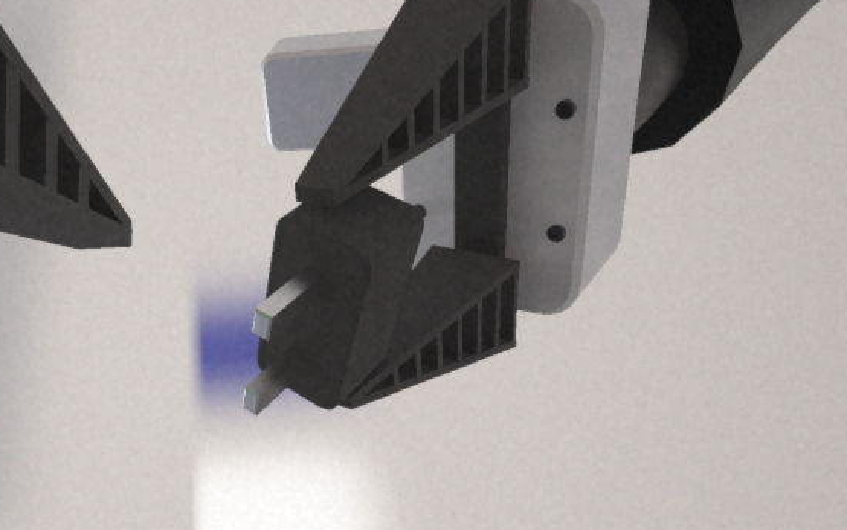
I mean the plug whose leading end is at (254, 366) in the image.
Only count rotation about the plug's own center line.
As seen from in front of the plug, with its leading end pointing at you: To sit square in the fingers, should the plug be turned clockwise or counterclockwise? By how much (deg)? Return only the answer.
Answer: counterclockwise, 17°
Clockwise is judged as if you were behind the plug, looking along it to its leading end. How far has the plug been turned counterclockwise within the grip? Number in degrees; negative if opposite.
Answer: 17
